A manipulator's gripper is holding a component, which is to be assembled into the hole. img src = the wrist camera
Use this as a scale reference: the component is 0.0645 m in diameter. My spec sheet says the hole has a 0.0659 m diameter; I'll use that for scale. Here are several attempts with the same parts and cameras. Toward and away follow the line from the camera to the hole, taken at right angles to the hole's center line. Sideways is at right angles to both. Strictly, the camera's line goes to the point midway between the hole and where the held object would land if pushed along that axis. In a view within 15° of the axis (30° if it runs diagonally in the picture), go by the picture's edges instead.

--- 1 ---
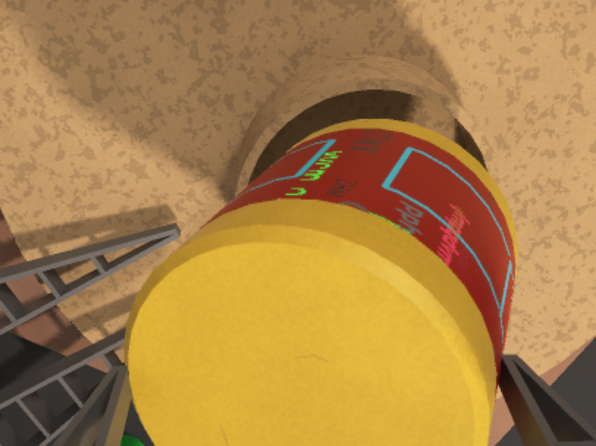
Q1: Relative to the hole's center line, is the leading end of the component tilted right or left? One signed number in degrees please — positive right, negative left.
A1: 19
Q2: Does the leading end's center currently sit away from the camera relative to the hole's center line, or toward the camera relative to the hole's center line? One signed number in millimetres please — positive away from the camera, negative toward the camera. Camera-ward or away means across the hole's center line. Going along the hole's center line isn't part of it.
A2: -0.2
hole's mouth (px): (366, 216)
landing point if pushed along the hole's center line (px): (366, 215)
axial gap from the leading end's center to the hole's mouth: 23.0 mm

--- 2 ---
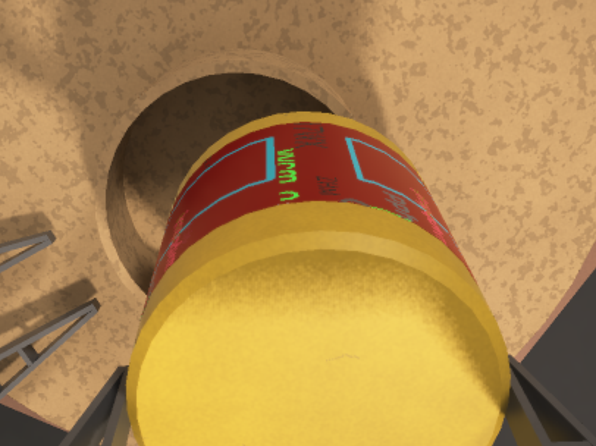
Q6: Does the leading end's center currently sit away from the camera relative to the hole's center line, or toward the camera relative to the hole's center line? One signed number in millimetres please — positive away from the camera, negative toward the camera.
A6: 6.1
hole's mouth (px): (239, 213)
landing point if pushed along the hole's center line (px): (299, 235)
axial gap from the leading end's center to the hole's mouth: 5.9 mm

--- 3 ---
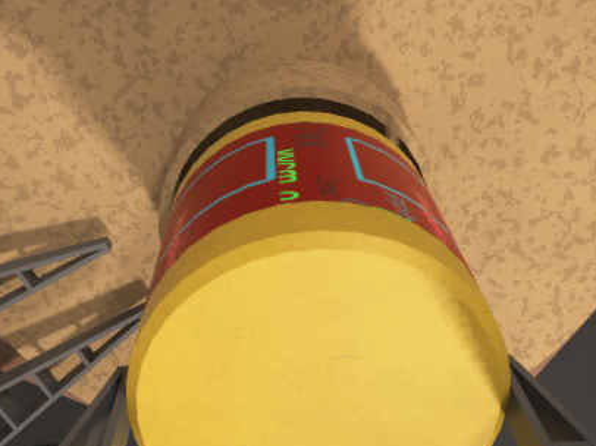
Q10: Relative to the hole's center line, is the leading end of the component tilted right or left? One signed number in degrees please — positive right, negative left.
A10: 0
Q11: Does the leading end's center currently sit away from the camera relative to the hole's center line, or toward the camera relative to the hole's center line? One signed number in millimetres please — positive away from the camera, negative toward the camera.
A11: 0.0
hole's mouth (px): (299, 230)
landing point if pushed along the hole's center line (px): (299, 230)
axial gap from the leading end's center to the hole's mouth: 7.3 mm

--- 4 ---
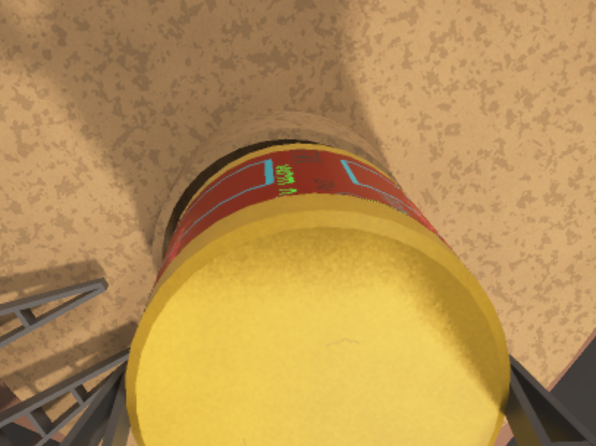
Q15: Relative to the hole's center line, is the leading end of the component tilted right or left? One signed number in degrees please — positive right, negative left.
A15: -1
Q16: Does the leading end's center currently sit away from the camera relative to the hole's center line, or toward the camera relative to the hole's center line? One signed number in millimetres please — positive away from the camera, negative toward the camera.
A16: -1.6
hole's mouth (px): (286, 266)
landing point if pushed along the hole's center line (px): (296, 259)
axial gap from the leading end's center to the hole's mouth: 10.9 mm

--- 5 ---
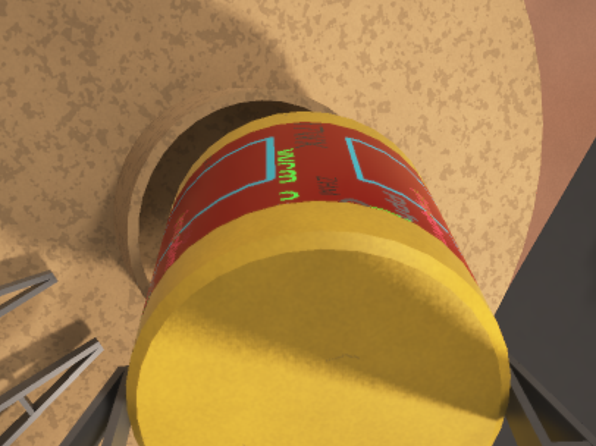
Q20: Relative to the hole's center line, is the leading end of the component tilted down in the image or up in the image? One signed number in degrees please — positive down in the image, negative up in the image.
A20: -20
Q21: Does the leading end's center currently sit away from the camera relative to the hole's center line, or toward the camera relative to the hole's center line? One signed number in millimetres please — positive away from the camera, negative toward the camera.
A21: 3.5
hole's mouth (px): (263, 232)
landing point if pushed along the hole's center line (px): (278, 230)
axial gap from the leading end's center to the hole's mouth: 16.6 mm

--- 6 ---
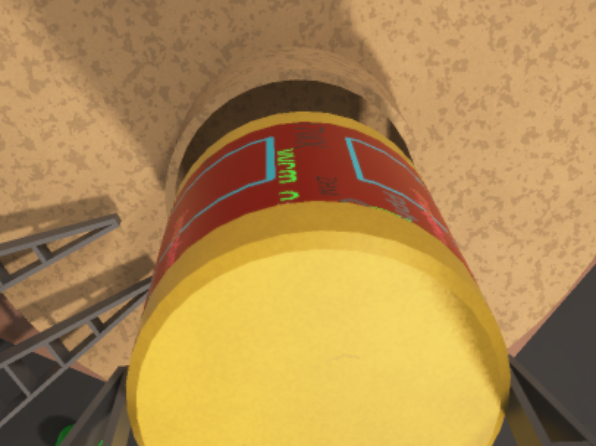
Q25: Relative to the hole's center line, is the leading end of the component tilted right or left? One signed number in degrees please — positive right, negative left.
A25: 0
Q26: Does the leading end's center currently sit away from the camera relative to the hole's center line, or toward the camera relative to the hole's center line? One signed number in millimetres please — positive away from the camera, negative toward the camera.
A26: -0.1
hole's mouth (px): (296, 205)
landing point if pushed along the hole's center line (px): (296, 204)
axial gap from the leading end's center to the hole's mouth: 24.9 mm
